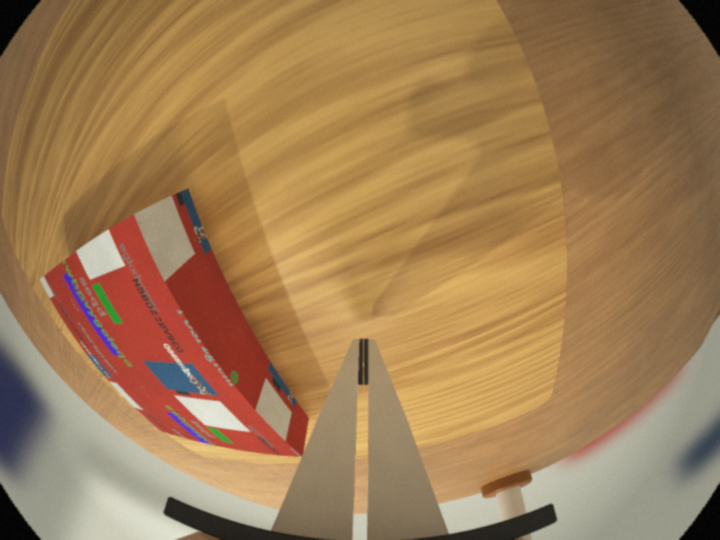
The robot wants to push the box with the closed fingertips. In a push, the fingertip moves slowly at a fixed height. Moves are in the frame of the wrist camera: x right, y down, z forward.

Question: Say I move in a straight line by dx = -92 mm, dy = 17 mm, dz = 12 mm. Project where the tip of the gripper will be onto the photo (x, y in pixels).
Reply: (184, 356)

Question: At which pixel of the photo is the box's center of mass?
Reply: (158, 361)

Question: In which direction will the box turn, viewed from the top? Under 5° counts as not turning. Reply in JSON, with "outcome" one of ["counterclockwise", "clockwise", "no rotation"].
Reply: {"outcome": "no rotation"}
